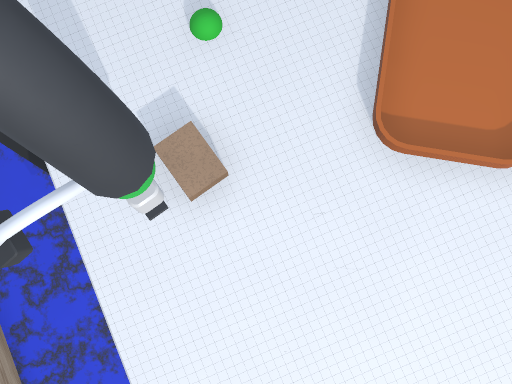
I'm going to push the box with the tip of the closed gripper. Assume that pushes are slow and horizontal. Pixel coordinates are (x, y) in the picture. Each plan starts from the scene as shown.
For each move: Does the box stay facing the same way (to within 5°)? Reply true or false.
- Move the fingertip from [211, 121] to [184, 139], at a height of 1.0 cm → false
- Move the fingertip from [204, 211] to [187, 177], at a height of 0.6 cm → false
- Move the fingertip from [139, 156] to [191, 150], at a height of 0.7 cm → false
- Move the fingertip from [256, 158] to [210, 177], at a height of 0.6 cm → false
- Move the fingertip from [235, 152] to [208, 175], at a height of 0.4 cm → false
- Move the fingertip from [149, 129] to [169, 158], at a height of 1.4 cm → false
